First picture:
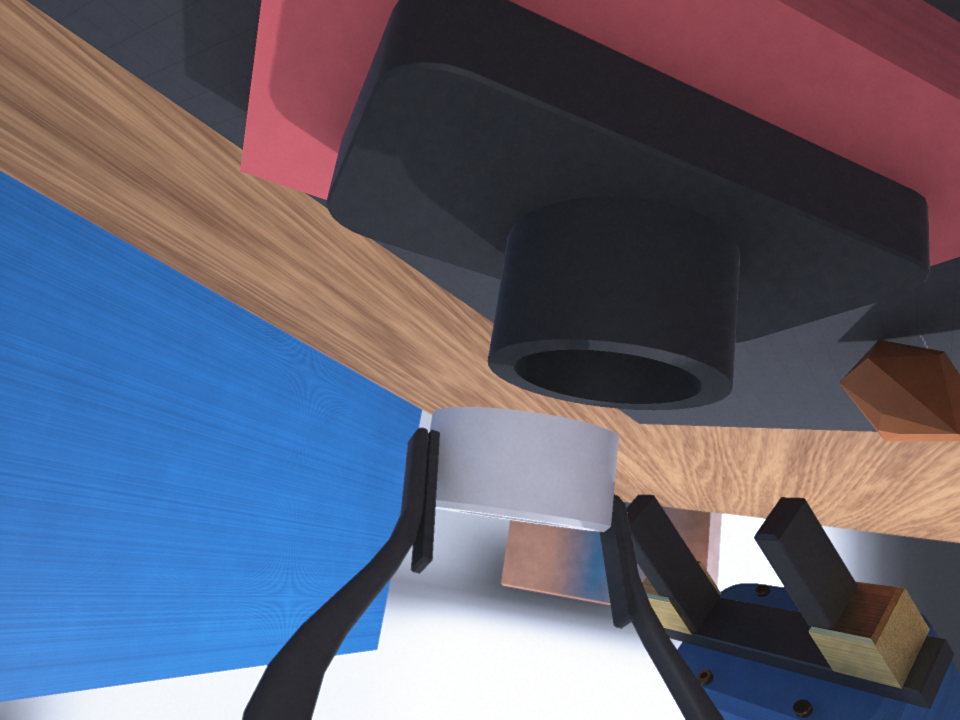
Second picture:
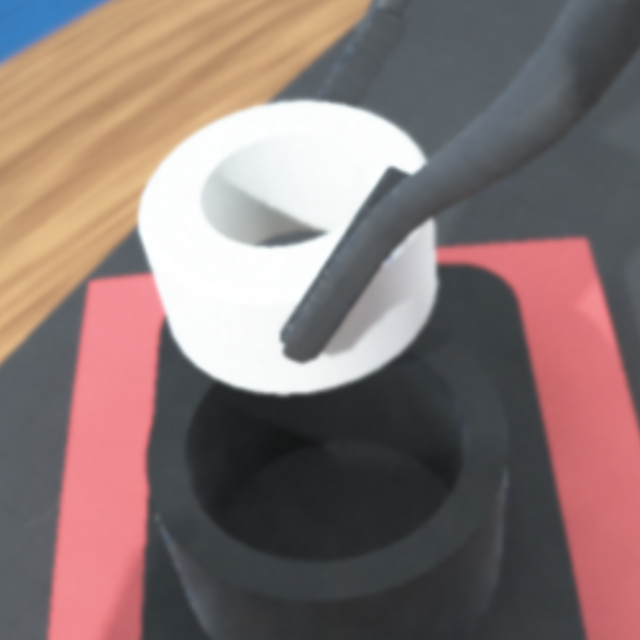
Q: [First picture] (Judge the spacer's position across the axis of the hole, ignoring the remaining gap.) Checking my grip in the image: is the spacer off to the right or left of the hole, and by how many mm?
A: Left, 15.5 mm
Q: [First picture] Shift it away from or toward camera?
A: Away
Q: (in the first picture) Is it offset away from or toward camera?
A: Toward
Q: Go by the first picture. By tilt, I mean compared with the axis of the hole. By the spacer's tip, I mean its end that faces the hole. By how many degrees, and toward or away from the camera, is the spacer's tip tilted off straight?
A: 2 degrees, toward the camera.
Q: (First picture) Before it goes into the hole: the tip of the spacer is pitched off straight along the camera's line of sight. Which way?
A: Toward the lens
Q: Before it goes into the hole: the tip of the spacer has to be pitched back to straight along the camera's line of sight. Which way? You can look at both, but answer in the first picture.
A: Away from the lens
